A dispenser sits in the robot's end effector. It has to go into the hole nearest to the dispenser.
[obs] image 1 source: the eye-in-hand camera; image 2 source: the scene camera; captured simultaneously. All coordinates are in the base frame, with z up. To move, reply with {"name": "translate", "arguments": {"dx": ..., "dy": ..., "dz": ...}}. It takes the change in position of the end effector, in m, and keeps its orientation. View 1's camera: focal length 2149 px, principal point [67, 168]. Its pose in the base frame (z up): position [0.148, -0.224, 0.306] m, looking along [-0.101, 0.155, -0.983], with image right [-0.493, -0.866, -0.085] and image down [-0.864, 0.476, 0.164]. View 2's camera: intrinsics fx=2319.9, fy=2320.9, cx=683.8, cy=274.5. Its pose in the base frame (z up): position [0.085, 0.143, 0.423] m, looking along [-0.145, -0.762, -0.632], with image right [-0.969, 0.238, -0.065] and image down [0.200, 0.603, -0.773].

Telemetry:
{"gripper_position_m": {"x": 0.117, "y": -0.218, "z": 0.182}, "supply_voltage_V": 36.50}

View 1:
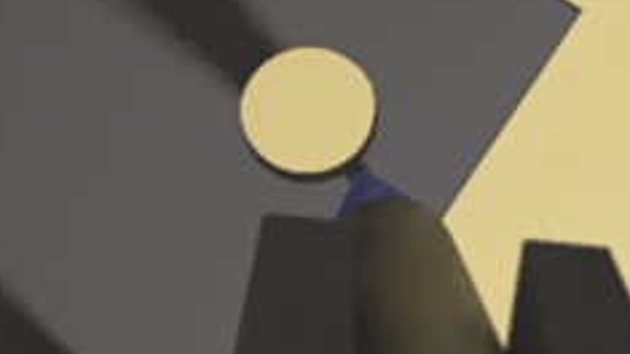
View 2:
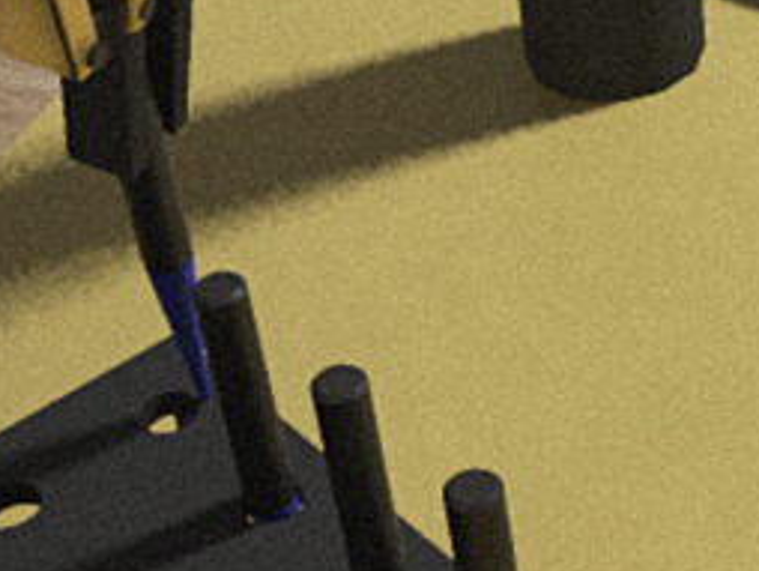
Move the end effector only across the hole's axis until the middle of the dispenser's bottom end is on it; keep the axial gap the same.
{"name": "translate", "arguments": {"dx": 0.007, "dy": 0.002, "dz": 0.000}}
